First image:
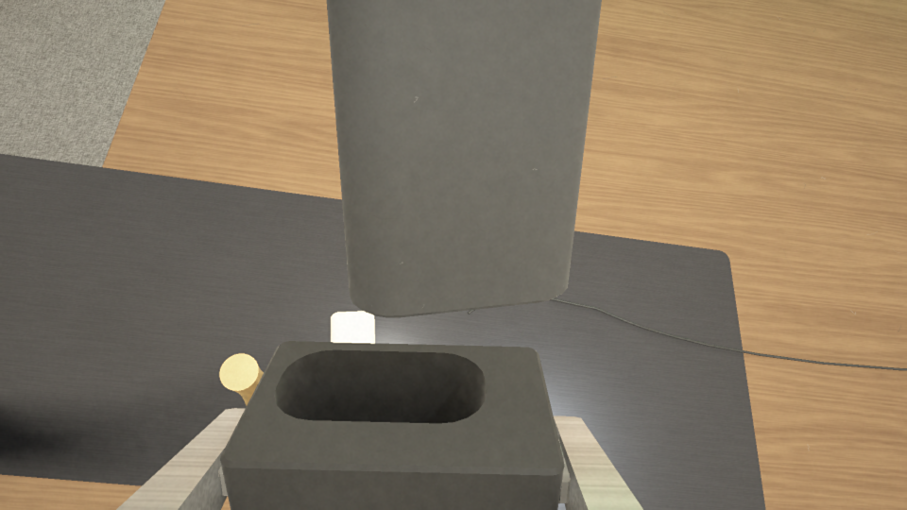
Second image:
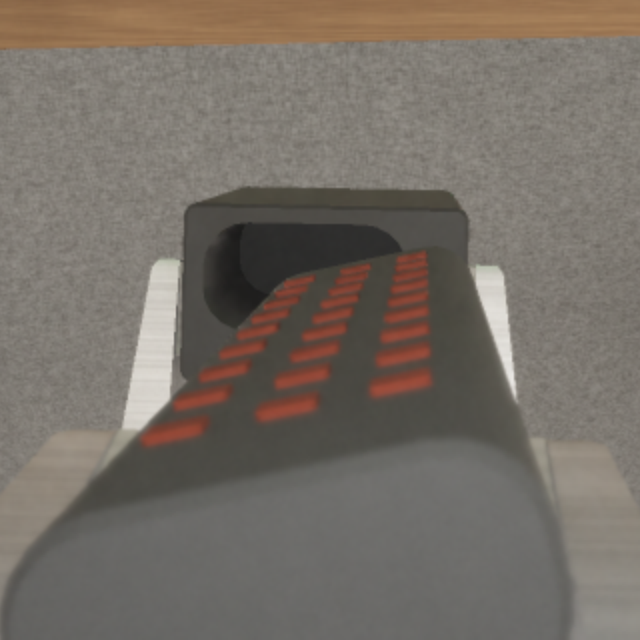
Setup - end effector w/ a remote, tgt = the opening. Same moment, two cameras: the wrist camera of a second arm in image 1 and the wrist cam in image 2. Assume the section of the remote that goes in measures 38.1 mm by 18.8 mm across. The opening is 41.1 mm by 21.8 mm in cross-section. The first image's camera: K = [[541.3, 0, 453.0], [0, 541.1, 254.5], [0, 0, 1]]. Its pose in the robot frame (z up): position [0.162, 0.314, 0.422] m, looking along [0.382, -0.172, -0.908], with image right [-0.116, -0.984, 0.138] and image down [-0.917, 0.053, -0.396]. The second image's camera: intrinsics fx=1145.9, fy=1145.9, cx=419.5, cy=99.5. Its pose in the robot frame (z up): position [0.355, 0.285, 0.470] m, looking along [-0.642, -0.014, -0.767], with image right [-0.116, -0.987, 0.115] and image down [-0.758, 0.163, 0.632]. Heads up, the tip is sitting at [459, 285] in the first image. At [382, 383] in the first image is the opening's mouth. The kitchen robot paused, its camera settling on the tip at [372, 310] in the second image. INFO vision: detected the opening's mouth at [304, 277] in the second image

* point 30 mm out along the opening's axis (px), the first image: [377, 246]
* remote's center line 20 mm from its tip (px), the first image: [461, 176]
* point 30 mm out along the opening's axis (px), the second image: [289, 299]
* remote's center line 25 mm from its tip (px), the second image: [365, 334]
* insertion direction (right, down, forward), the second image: [-0.01, 0.03, 1.00]
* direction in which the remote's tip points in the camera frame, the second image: [0.00, 0.03, 1.00]
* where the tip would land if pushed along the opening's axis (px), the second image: [376, 292]
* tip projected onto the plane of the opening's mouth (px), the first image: [455, 394]
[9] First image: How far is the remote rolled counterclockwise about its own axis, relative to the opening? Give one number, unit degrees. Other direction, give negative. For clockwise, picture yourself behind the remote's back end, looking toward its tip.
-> 13
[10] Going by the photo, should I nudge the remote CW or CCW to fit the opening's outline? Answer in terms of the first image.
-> Nudge it 13° CW.
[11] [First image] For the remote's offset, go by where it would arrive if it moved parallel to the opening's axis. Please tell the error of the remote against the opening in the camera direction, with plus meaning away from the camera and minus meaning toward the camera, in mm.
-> -4 mm
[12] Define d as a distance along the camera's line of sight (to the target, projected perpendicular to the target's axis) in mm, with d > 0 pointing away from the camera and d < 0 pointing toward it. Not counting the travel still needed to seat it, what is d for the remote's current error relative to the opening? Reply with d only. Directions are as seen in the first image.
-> -4
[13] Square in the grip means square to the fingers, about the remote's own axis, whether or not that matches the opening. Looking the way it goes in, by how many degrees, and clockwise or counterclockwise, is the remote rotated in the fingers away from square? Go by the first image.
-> It's rotated 13° counterclockwise away from square.
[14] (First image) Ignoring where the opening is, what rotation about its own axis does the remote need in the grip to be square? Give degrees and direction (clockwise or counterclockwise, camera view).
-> 13° clockwise
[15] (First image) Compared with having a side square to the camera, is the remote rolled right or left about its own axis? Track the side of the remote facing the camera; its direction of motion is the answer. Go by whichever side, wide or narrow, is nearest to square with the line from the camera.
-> right
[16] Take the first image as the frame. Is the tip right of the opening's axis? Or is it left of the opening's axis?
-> right
